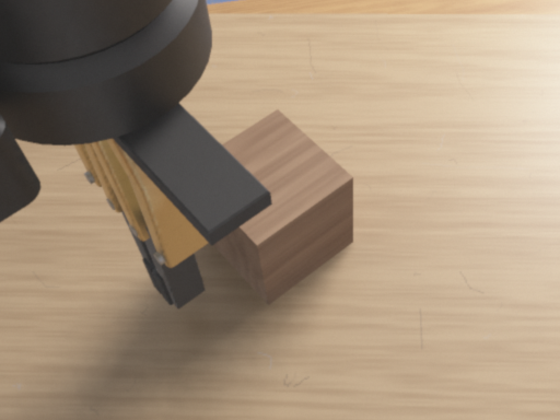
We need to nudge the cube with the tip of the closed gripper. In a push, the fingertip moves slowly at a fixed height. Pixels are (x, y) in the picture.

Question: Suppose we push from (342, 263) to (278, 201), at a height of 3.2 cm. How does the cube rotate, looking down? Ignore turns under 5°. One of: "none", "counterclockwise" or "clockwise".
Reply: none
